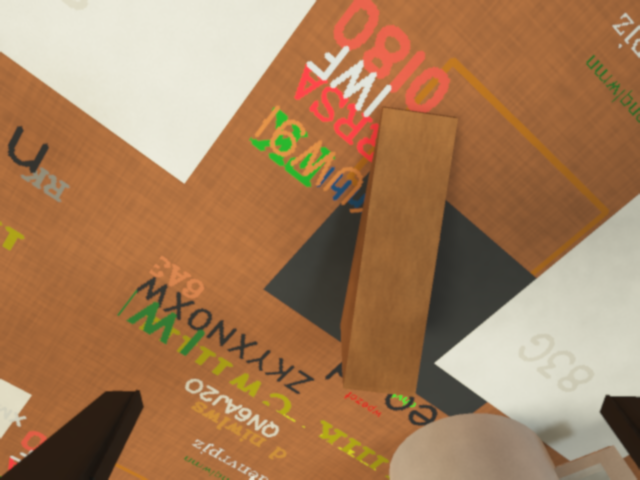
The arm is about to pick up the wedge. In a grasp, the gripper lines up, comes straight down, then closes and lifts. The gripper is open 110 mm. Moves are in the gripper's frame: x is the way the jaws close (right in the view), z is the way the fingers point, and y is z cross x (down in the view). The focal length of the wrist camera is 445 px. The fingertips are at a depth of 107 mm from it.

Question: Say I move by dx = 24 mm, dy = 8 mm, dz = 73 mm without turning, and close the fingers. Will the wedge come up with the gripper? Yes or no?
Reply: Yes

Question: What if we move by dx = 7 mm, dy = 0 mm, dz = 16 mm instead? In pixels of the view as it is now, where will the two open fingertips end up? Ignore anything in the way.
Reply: (191, 353) and (595, 356)

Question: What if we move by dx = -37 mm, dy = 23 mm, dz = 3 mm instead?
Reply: (27, 450) and (434, 455)

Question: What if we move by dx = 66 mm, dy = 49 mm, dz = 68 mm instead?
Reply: (377, 366) and (639, 368)

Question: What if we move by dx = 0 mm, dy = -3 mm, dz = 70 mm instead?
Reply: (210, 254) and (501, 256)
